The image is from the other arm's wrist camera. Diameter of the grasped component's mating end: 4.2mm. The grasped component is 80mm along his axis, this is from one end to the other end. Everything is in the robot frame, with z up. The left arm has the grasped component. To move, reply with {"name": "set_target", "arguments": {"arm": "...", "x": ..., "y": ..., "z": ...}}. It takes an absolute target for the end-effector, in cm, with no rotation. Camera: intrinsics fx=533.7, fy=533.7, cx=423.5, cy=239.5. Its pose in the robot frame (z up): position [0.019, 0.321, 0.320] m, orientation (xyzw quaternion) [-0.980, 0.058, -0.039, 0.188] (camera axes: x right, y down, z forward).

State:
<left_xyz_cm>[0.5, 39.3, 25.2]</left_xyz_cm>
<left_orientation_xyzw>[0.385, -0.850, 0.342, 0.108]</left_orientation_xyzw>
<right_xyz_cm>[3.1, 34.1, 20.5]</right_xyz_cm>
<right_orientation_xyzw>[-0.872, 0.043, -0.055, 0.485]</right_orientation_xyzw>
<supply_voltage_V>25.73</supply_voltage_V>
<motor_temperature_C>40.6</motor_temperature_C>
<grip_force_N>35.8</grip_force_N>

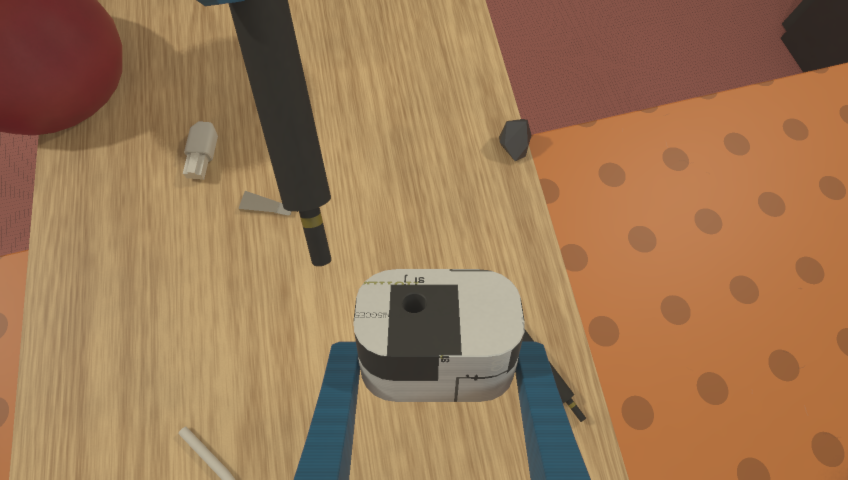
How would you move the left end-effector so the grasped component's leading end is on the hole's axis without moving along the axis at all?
{"name": "set_target", "arguments": {"arm": "left", "x": 2.3, "y": 38.1, "z": 25.7}}
